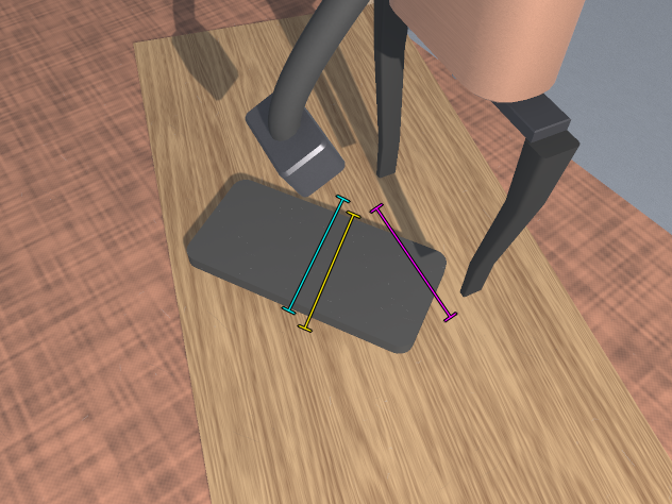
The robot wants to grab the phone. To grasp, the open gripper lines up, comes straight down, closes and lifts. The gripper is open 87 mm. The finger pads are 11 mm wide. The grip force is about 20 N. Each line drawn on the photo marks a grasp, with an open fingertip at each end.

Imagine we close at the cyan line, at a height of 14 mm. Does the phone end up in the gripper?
No.
